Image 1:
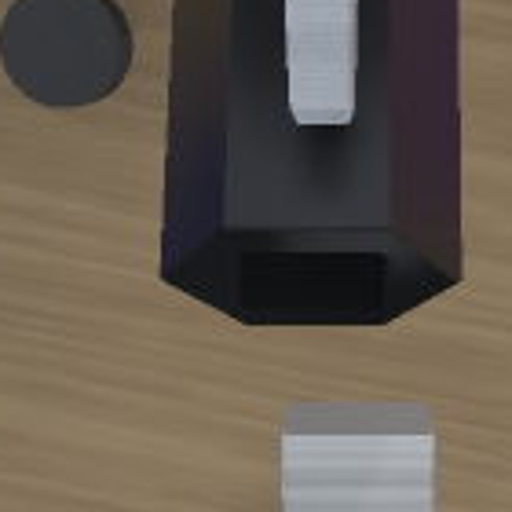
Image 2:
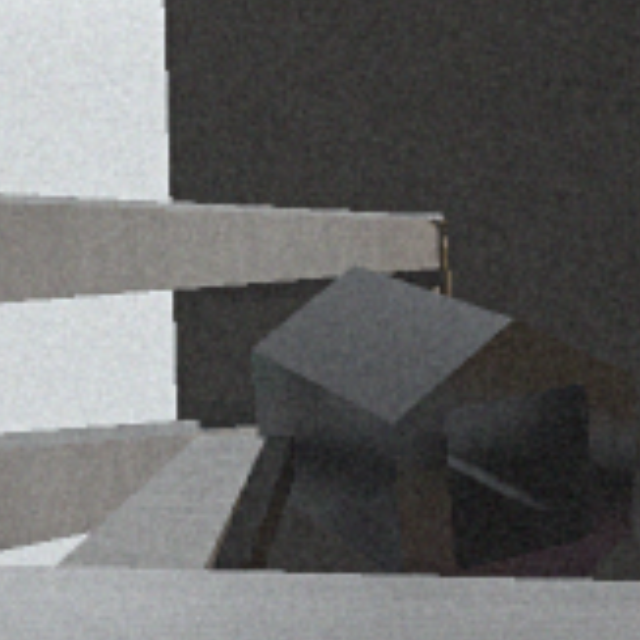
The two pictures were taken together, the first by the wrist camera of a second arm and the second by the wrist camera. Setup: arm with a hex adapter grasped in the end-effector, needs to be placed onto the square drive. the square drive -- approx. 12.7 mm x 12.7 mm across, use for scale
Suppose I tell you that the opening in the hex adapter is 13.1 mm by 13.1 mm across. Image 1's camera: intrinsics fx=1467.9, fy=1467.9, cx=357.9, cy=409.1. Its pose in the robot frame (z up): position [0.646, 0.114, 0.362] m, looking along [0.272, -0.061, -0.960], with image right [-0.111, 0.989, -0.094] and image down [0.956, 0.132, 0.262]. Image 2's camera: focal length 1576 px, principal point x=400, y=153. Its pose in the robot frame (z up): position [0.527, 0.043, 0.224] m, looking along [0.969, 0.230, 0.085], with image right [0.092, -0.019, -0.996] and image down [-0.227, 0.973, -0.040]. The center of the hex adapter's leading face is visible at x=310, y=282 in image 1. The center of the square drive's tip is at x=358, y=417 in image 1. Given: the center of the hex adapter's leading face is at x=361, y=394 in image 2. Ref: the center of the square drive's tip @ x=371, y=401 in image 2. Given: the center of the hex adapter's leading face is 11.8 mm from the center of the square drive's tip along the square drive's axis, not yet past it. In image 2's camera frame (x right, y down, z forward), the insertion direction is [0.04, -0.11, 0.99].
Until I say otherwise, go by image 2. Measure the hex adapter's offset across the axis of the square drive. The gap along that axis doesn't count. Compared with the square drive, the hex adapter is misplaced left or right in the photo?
Left
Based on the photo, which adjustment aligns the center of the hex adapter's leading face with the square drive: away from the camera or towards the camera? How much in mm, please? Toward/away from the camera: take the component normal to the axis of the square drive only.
away, 3.9 mm
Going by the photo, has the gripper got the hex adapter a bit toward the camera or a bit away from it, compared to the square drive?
A bit toward the camera, 3.9 mm.
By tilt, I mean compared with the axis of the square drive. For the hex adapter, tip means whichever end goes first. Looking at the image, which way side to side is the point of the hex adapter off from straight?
Left
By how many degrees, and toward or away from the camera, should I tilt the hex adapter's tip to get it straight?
9 degrees, toward the camera.
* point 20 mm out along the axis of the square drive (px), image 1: x=358, y=184
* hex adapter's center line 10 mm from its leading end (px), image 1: x=312, y=174
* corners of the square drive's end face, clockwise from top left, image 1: x=288, y=402, x=428, y=402, x=435, y=435, x=281, y=435
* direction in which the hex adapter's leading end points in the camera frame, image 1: [-0.01, 0.96, -0.29]
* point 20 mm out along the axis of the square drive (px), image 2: x=358, y=460
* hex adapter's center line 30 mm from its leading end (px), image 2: x=521, y=474
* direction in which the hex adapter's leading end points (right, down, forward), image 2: [-0.45, -0.08, 0.89]
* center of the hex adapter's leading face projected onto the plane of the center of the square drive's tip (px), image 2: x=368, y=364
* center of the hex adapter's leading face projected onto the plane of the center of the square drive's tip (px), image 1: x=311, y=418
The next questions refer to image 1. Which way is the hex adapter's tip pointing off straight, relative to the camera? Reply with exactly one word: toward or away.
toward
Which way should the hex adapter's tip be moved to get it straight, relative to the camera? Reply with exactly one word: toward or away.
away
